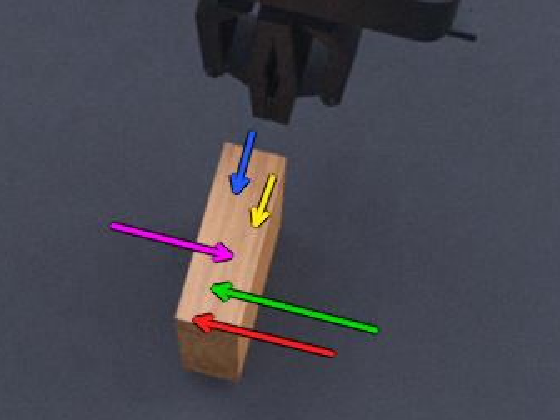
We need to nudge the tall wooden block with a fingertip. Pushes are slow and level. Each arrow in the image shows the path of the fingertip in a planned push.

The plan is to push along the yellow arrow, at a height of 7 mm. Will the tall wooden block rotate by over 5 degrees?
No

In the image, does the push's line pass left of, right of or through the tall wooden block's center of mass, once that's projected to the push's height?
Through it

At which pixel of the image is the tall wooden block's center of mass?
(231, 268)

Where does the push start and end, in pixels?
From (272, 176) to (255, 224)
